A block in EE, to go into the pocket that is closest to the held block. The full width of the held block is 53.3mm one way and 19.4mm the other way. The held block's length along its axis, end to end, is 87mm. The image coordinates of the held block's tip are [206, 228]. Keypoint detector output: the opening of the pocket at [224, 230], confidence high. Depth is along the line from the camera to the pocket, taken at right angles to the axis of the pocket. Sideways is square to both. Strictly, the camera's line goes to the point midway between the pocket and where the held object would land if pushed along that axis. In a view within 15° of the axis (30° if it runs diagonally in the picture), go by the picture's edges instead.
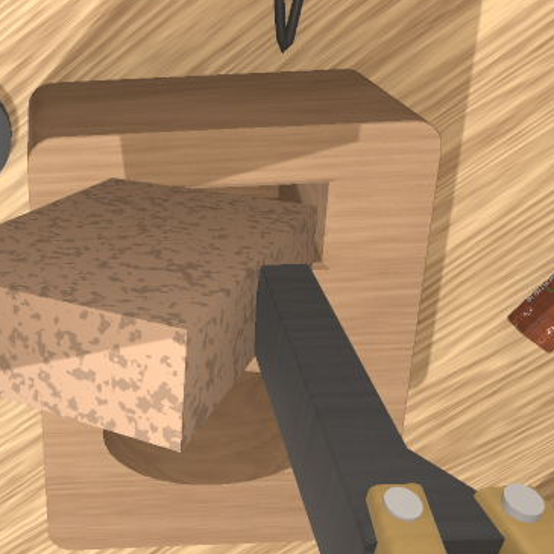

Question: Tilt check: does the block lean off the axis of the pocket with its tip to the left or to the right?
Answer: Right
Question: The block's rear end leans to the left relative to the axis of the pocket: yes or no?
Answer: Yes
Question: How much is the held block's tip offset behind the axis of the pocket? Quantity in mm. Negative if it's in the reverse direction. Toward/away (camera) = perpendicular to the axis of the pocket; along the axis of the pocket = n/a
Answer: -16.4
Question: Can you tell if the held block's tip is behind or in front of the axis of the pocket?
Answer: In front
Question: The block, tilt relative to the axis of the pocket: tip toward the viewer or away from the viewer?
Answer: Away
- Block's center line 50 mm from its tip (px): [123, 285]
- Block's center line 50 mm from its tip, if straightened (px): [256, 341]
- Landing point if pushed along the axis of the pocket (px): [188, 189]
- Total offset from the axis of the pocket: 16.9 mm
